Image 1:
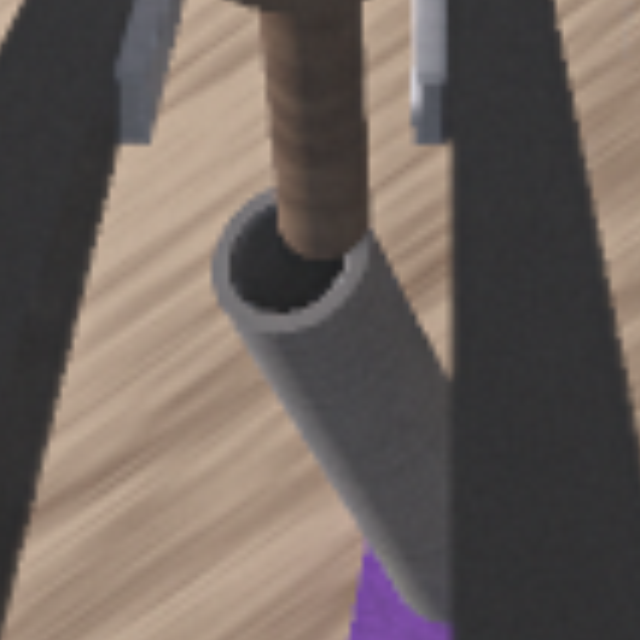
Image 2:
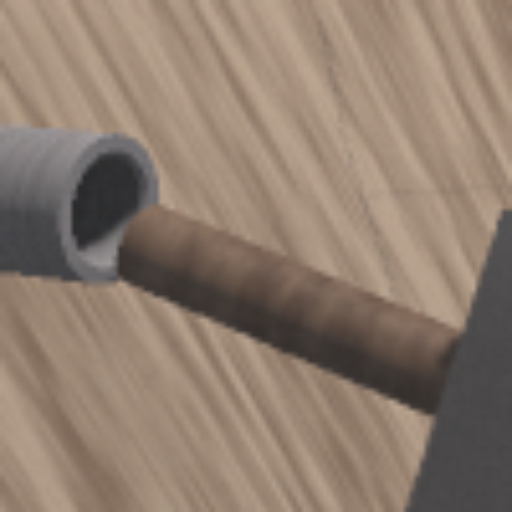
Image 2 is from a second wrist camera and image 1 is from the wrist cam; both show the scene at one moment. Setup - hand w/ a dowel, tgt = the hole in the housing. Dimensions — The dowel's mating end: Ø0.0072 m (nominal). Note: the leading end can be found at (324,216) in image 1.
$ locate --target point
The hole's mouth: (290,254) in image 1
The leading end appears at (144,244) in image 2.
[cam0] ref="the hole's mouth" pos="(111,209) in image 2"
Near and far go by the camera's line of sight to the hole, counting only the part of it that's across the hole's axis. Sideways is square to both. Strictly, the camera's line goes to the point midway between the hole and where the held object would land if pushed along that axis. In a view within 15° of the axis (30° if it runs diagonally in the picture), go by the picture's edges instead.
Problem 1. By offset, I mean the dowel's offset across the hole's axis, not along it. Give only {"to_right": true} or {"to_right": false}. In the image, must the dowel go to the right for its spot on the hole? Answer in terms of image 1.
{"to_right": false}
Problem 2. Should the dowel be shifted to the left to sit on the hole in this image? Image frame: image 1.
Yes
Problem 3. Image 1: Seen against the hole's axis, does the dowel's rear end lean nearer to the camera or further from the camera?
nearer
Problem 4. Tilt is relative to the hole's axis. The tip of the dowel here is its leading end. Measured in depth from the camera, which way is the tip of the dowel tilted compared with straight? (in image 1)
Away from the camera
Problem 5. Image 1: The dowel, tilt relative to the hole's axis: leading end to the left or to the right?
left
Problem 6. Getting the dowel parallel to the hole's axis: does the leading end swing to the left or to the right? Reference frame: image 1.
right
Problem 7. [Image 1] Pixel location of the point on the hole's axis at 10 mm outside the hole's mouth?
(250,184)
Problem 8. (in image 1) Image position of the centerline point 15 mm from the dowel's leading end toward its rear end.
(317,105)
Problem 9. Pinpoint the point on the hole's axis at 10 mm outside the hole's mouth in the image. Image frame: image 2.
(206,219)
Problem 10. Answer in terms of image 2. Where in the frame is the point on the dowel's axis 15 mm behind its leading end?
(286,304)
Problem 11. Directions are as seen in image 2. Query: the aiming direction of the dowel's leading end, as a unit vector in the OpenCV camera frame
[-0.88, -0.29, 0.38]
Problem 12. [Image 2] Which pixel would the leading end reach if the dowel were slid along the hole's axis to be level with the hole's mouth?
(125,242)
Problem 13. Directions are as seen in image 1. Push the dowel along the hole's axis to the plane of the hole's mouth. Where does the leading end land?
(331,230)
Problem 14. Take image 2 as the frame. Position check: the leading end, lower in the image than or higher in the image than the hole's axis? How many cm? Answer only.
0.3 cm lower
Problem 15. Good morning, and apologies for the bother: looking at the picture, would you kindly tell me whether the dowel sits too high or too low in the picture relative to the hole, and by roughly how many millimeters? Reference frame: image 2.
Too low, by 3 mm
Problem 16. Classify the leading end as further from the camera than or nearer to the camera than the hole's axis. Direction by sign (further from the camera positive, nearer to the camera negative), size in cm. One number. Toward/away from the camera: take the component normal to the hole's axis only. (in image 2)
0.3
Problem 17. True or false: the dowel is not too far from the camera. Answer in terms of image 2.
False
